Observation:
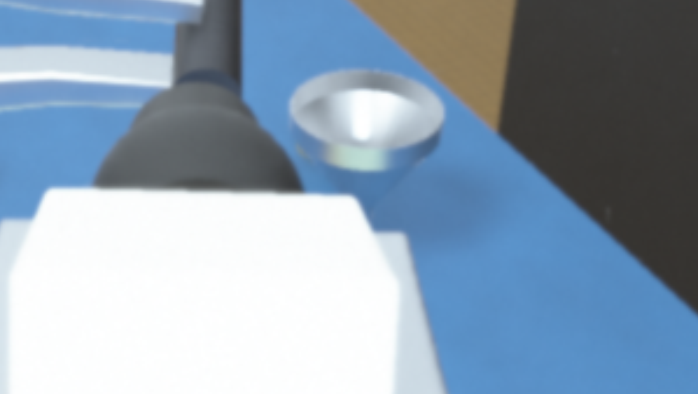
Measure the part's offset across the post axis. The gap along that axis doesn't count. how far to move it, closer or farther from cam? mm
farther, 2.8 mm

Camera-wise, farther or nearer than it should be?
Nearer

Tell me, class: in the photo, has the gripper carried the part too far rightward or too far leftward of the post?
It has carried it too far leftward.

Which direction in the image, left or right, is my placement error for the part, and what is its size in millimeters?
Left, 1.3 mm

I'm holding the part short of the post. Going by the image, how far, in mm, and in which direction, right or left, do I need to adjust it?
1.3 mm, right

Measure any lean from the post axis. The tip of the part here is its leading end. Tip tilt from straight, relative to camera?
22.6° away from the camera.
